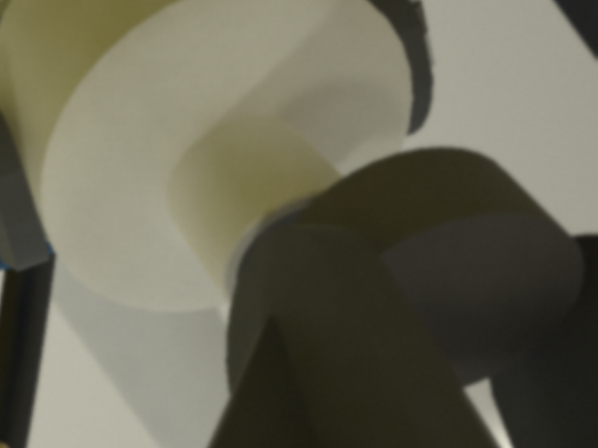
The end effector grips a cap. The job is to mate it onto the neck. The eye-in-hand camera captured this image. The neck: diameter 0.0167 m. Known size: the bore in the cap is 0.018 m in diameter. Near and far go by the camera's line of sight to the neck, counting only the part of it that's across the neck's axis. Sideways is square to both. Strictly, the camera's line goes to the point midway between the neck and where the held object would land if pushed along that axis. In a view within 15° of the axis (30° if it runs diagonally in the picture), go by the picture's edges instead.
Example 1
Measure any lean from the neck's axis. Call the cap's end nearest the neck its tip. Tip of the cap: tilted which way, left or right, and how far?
5° to the right

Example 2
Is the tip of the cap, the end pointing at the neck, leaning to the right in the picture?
Yes

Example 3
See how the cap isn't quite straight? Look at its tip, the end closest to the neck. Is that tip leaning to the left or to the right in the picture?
Right

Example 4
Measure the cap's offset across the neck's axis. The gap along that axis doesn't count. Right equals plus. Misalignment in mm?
7.3 mm
